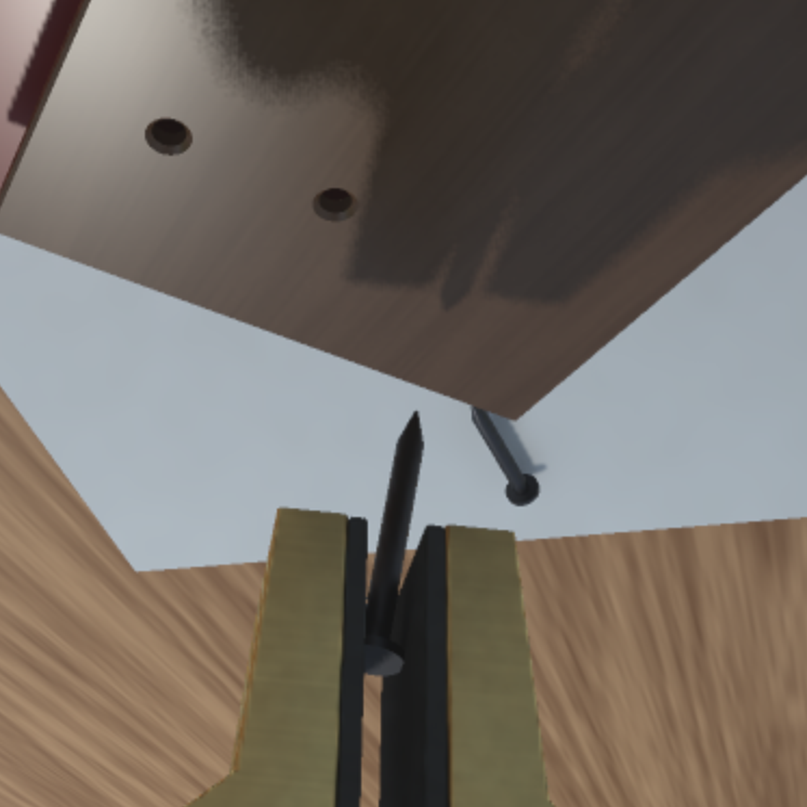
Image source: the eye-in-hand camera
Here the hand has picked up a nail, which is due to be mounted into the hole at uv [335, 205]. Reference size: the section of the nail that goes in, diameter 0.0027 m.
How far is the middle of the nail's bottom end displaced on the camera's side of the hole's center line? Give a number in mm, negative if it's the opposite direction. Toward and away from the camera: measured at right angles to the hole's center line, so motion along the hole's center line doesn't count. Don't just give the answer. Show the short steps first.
Tip at [416, 411], hole at [335, 205]
Gap along the axis ≈ 8.4 mm
Pushed straight in, it lands at [416, 345]
Its miss has a component of 139.1 px away from the camera
Scale that way ≈ 7.03 px/mm
Offset = 139.1 / 7.03 = 19.8 mm
Answer: -19.8

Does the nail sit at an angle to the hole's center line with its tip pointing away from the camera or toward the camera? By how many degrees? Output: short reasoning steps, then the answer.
If it were straight, the nail would be seen about 54° from end-on
It's seen about 53° from end-on
Its rear end leans 54 - 53 = 1° toward the camera, so its tip points away from the camera
Answer: 1° away

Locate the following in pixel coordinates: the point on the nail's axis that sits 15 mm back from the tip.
[393, 537]

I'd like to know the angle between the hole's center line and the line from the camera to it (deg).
45

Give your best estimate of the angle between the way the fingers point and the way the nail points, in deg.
8

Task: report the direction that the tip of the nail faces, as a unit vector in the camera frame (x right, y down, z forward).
[0.21, -0.85, 0.49]

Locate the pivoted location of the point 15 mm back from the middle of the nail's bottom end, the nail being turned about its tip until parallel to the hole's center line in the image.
[415, 541]

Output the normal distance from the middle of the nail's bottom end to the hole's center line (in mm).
21.4

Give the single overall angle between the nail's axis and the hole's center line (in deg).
8
